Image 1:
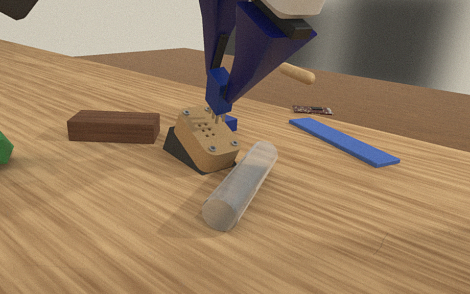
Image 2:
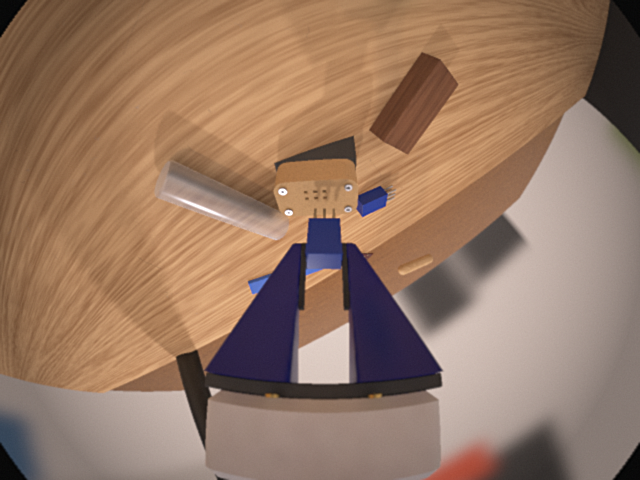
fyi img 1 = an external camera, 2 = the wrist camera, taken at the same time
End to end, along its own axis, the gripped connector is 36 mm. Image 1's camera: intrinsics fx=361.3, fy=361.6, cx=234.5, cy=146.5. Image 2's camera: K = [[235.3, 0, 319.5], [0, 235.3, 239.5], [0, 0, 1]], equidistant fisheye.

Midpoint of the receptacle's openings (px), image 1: (206,129)
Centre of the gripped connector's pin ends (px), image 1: (216,117)
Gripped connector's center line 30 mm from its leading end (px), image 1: (221,83)
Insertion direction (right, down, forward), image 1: [-0.33, 0.69, 0.64]
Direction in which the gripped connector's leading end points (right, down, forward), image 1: [-0.14, 0.63, 0.77]
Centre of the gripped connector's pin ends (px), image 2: (324,213)
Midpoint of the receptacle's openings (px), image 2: (315,195)
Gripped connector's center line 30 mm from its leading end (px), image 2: (324,252)
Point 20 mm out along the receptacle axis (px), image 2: (314,224)
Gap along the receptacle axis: 6.0 mm
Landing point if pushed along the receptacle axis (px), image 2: (324,205)
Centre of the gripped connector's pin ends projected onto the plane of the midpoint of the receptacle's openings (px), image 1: (213,123)
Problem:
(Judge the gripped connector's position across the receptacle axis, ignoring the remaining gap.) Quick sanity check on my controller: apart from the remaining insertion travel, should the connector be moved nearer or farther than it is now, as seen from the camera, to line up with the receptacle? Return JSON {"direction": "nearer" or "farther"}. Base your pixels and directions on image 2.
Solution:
{"direction": "nearer"}
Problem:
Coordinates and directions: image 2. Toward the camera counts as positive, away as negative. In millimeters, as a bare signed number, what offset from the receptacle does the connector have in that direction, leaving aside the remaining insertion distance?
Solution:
-8.4
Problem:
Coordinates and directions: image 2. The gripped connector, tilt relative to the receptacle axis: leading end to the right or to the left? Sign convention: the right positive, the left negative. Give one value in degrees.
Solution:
1
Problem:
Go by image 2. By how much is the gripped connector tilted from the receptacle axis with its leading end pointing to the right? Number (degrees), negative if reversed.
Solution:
1
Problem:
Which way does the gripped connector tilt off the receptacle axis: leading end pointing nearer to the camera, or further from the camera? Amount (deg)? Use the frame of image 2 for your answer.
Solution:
Further, 13°
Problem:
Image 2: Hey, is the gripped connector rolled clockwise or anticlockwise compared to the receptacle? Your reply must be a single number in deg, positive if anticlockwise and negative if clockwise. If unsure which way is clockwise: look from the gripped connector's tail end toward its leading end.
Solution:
-4
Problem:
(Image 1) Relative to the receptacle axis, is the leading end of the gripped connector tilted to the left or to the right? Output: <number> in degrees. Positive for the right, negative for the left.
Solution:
9
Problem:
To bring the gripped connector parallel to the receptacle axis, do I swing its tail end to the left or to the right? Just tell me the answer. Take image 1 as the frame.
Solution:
Right
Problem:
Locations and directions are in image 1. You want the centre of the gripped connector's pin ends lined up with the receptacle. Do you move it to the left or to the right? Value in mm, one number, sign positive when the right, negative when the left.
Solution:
-3.1
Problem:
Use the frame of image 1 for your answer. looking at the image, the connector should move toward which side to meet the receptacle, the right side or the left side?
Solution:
the left side
